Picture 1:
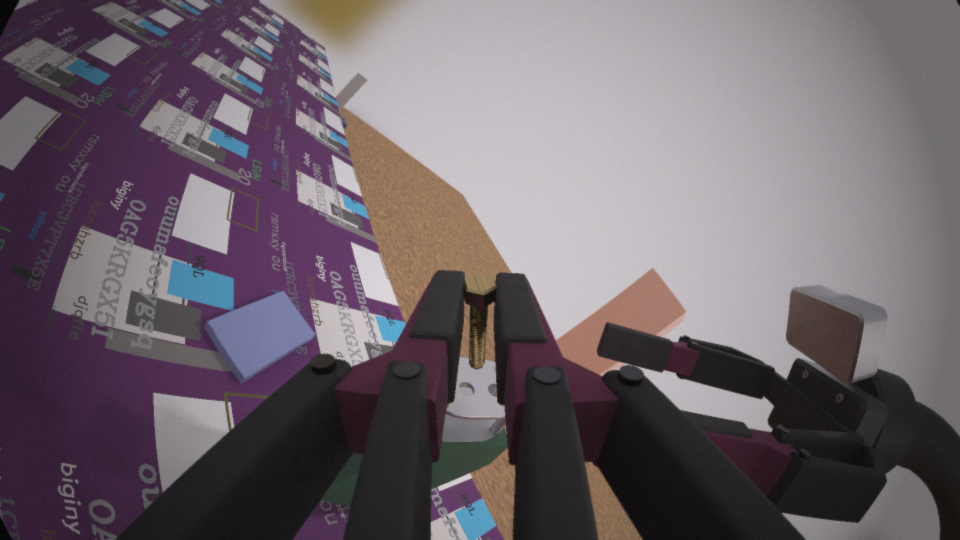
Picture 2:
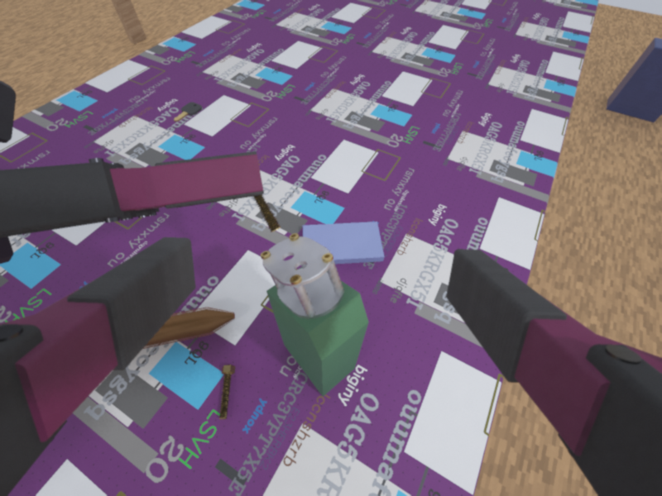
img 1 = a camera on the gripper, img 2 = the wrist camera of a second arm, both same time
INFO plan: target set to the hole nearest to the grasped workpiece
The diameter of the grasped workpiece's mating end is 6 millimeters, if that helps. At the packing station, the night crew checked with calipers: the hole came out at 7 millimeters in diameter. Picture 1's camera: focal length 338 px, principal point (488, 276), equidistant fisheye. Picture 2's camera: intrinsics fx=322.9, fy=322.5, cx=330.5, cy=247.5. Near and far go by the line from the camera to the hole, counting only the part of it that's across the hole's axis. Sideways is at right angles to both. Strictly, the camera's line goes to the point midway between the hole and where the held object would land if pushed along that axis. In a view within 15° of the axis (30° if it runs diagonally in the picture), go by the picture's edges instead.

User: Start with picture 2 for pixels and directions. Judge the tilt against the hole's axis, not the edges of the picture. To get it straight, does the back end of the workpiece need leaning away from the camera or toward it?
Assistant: Toward the camera
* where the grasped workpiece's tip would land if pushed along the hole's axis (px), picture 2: (286, 254)
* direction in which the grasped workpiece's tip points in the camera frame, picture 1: [-0.05, 0.80, 0.60]
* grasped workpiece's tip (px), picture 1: (476, 363)
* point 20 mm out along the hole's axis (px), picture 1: (486, 358)
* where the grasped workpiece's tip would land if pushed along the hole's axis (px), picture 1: (461, 387)
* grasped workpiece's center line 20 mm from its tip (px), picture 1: (478, 326)

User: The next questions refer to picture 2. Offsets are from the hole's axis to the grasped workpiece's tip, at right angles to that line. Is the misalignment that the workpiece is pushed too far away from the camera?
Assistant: Yes

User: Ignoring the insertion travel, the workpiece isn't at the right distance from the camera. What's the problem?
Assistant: It's too far from the camera.

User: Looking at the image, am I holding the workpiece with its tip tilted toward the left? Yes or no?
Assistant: No

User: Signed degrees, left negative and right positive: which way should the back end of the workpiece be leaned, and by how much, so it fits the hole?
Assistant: +5°
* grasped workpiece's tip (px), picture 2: (276, 229)
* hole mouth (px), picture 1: (466, 388)
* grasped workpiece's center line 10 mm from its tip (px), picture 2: (266, 211)
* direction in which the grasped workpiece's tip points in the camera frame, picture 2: [0.44, 0.87, 0.24]
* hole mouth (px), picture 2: (287, 256)
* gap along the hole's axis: 16.1 mm
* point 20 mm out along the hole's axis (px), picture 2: (274, 225)

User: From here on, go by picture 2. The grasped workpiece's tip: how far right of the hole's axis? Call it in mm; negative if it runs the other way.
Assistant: -0.1

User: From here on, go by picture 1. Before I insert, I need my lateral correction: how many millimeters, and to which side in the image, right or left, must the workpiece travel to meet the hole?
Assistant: 2.0 mm, right

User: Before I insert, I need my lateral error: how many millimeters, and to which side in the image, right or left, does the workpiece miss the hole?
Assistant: 2.0 mm, left
